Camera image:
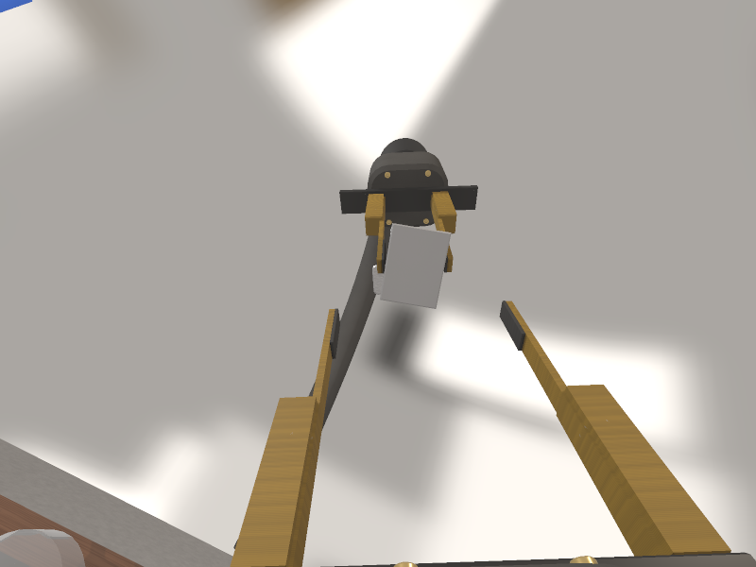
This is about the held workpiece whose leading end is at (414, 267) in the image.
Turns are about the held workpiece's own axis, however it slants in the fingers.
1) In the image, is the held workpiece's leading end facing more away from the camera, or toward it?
toward
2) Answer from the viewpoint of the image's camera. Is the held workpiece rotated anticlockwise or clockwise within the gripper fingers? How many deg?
clockwise, 11°
